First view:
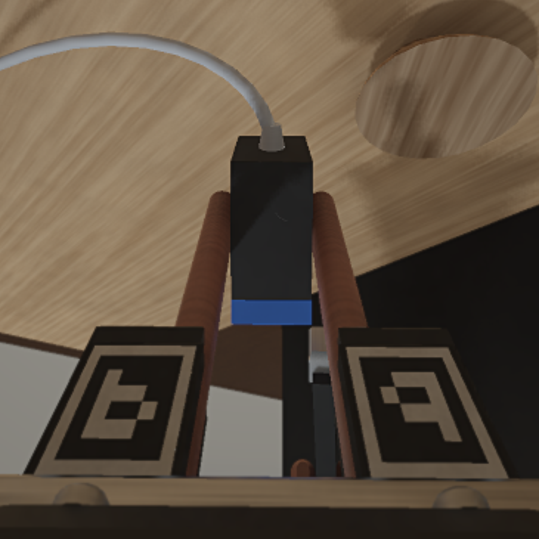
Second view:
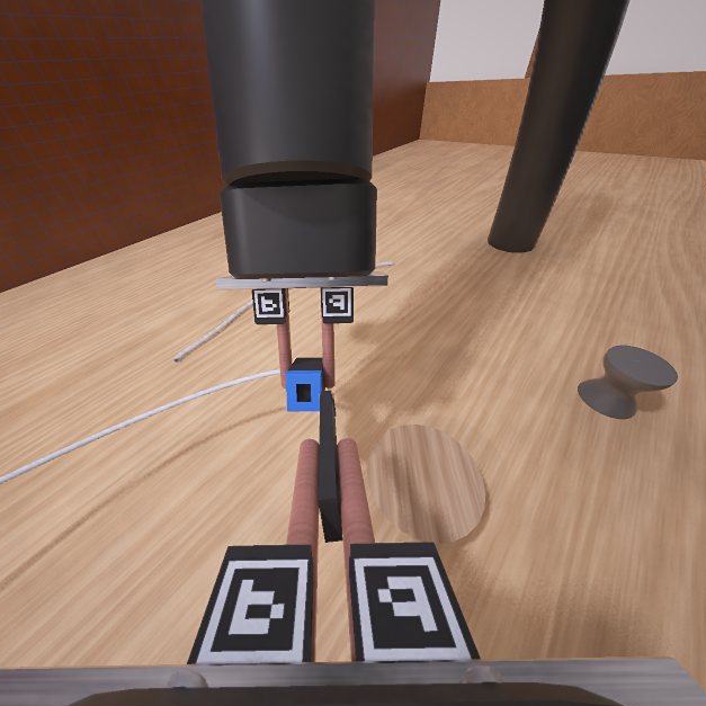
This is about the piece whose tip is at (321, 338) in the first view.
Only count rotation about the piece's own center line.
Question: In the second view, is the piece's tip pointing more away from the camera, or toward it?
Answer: Away

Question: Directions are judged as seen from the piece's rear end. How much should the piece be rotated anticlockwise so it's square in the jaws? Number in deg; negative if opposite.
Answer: -6
